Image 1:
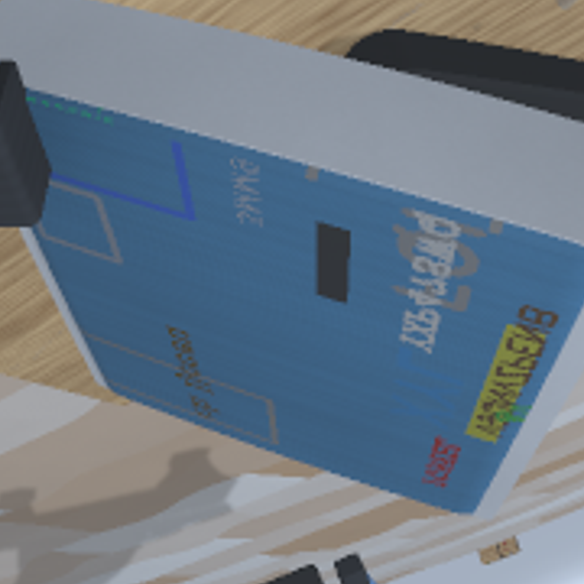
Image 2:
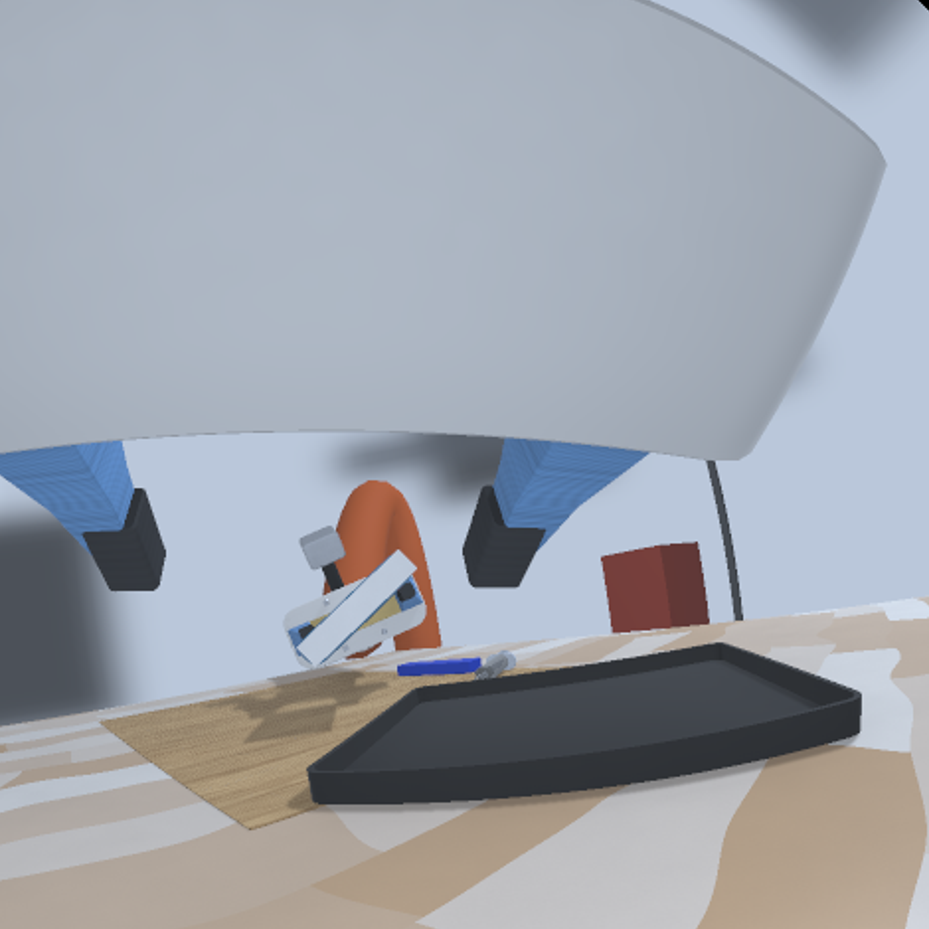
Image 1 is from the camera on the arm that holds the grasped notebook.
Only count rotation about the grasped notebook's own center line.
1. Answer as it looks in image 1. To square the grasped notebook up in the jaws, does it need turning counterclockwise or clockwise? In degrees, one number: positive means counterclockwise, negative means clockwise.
+20.7
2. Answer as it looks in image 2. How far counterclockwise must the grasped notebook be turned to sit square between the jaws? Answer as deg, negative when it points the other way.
-20.7
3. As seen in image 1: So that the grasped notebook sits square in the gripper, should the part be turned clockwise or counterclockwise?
counterclockwise
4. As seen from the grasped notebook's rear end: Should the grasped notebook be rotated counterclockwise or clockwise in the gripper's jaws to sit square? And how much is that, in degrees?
counterclockwise, 20.7°
